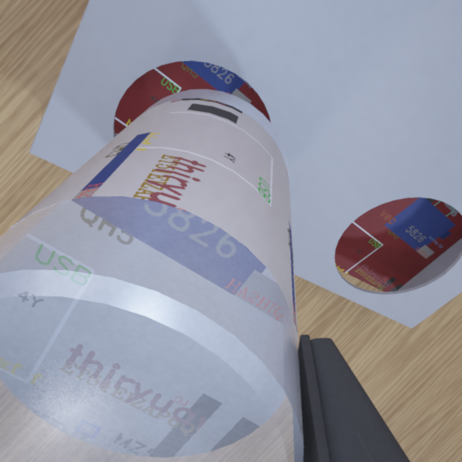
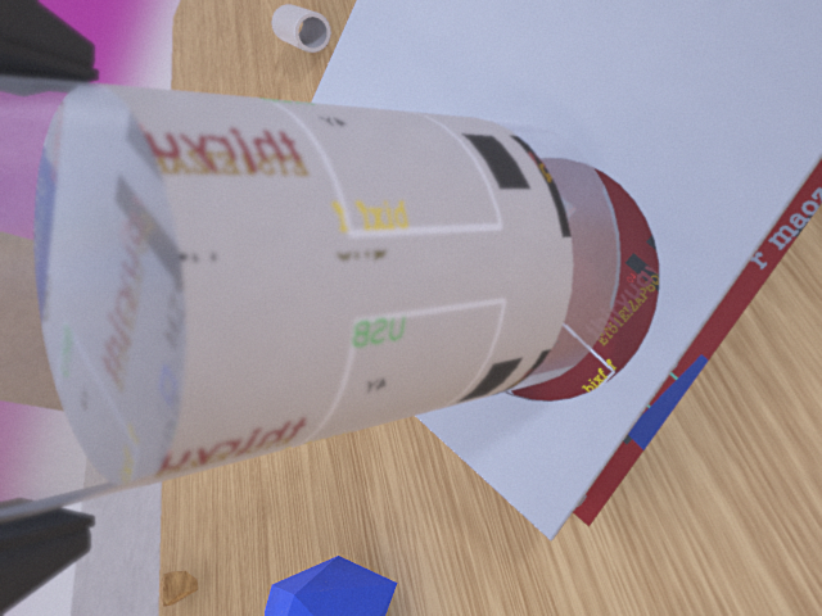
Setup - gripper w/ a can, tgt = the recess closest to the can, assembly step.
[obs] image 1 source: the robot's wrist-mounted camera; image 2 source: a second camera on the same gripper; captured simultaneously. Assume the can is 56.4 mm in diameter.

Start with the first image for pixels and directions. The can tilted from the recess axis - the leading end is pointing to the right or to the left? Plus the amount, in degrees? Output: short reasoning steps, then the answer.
Leading end at [205, 172]
50 mm back along its center line: [177, 240]
If it were straight, that would be at [199, 276]
The difference has a component of 24.9 px to the left
At about 3.93 px/mm, that's 24.9 / 3.93 = 6.3 mm
Its tail end leans asin(6.3 / 50) = 7° that way, so its leading end points to the right
Answer: 7 deg right

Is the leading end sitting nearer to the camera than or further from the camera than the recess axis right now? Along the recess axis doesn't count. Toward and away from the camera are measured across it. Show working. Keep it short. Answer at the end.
The first image: leading end at [205, 172], recess at [193, 139]
The second image: leading end at [513, 255], recess at [537, 279]
Let g be the gap along the axis, d the offset away from the first image's camera, and s the offset to the right in the first image
s ≈ 5.3 mm
In the first image it looks 10.4 mm out along the axis: 0.48 g + 0.87 d - 0.03 s = 10.4
In the second image it looks 5.5 mm out along the axis: 0.44 g - 0.9 d - 0.07 s = 5.5
Solving: g = 17.9 mm, d = 2.2 mm
Answer: Further

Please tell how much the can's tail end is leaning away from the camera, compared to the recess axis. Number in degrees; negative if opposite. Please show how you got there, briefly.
Leading end at [205, 172]
50 mm back along its center line: [177, 240]
If it were straight, that would be at [199, 276]
The difference has a component of 30.1 px nearer to the camera
At about 2.85 px/mm, that's 30.1 / 2.85 = 10.6 mm
Its tail end leans asin(10.6 / 50) = 12° that way, so its leading end points further from the camera
Answer: -12

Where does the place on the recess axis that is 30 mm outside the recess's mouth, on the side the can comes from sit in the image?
[188, 185]

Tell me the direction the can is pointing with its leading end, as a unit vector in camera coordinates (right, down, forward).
[0.09, -0.45, 0.89]

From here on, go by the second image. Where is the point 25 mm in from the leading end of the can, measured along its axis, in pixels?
[429, 262]

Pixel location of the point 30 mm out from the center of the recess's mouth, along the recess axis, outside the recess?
[473, 276]

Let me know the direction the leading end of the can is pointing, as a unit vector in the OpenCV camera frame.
[0.75, -0.10, 0.66]

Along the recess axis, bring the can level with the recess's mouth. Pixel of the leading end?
[549, 258]

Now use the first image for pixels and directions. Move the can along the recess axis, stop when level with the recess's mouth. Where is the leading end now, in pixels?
[207, 146]

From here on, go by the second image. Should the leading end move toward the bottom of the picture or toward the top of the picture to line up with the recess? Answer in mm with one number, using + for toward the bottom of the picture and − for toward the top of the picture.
+5.2

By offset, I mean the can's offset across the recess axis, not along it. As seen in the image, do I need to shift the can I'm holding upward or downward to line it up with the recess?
downward
